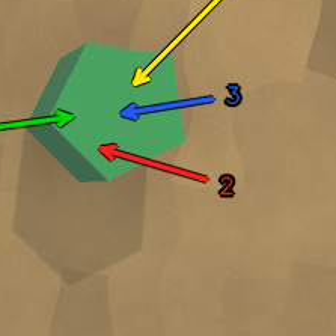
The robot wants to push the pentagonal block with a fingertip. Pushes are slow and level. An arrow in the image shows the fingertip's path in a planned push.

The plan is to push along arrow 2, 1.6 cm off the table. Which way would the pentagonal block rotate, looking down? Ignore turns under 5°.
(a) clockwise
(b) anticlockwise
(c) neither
a
